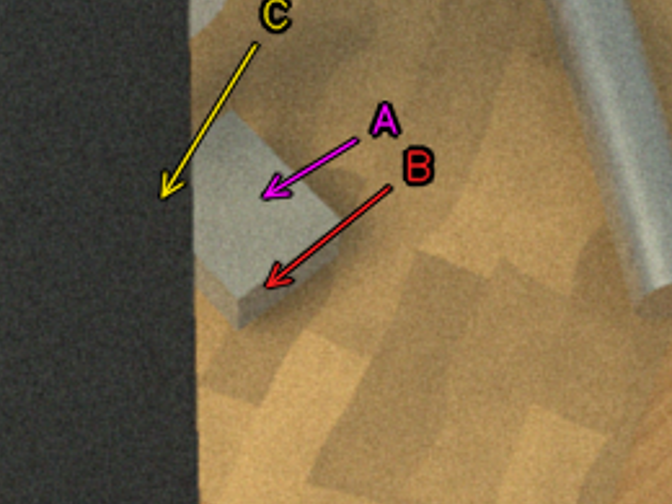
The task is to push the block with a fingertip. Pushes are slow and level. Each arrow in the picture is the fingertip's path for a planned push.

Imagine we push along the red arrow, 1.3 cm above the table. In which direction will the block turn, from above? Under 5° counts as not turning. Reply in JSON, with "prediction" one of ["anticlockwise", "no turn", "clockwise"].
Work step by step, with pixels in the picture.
The push goes from (388, 188) to (268, 285).
In the picture, it goes mostly left.
The center of mass is at (234, 220).
The push's line passes below the center of mass.
Pushing left, below the center of mass, turns it clockwise.
Answer: {"prediction": "clockwise"}
